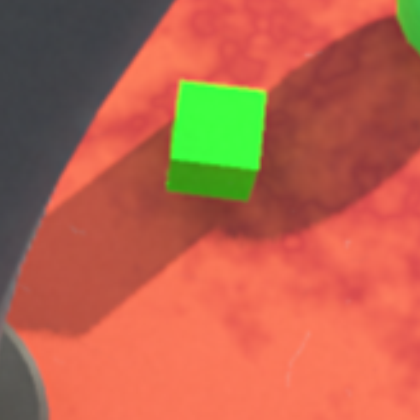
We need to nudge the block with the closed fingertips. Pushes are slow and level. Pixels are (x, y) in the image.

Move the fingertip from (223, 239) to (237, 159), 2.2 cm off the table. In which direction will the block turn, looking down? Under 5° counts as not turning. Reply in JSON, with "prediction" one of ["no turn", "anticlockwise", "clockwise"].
{"prediction": "anticlockwise"}

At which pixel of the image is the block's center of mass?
(214, 141)

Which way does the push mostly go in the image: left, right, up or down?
up
